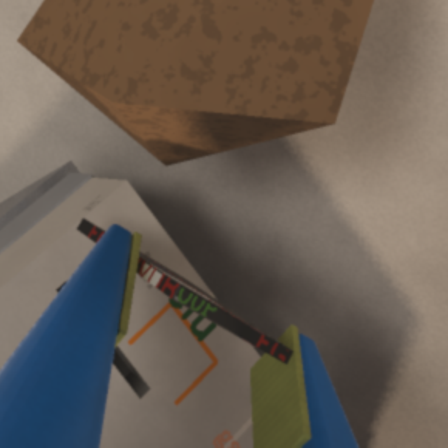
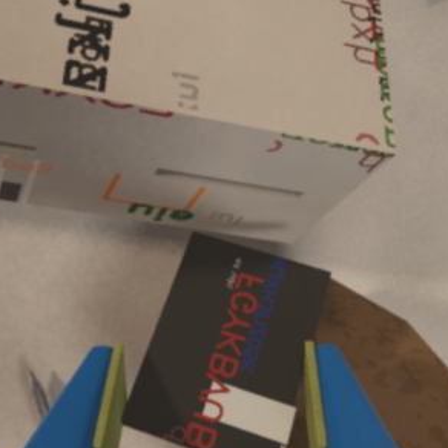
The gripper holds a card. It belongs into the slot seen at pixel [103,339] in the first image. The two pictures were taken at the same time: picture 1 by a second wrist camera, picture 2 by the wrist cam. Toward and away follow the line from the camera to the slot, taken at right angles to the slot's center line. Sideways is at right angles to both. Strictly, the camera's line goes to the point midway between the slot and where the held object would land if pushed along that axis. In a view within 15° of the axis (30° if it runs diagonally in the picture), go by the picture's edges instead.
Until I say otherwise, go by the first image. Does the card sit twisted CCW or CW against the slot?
It sits twisted 20.8° CCW.
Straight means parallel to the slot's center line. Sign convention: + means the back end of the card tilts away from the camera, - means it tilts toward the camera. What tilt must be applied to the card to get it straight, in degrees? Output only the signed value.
-17.1
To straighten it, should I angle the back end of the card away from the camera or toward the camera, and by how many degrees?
Toward the camera, 17.1 degrees
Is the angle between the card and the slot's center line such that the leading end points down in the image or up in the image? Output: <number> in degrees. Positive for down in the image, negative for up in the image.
-4.2
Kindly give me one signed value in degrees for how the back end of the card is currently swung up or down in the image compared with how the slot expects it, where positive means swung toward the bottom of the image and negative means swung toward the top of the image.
+4.2°
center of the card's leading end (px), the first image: (131, 253)
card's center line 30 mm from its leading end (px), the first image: (228, 321)
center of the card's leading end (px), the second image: (260, 253)
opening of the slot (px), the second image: (231, 184)
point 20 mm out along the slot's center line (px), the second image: (229, 312)
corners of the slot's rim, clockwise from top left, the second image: (158, 168), (306, 193), (300, 199), (153, 174)
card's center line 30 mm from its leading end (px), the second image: (201, 436)
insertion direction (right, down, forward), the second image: [0.02, -0.84, 0.55]
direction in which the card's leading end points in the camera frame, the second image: [0.31, -0.75, 0.58]
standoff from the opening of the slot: 6 mm
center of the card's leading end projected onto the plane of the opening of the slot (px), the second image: (260, 220)
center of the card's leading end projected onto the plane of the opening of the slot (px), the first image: (122, 250)
